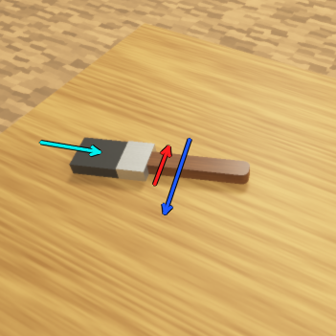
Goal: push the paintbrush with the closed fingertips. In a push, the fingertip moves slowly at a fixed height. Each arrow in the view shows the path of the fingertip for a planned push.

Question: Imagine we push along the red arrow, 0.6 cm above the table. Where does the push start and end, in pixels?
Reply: From (154, 184) to (168, 147)

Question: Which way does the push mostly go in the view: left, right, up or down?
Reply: up

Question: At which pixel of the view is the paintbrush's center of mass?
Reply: (149, 162)

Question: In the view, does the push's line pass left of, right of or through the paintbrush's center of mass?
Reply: Right of it

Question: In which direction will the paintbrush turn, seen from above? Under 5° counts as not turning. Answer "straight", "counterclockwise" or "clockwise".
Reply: counterclockwise
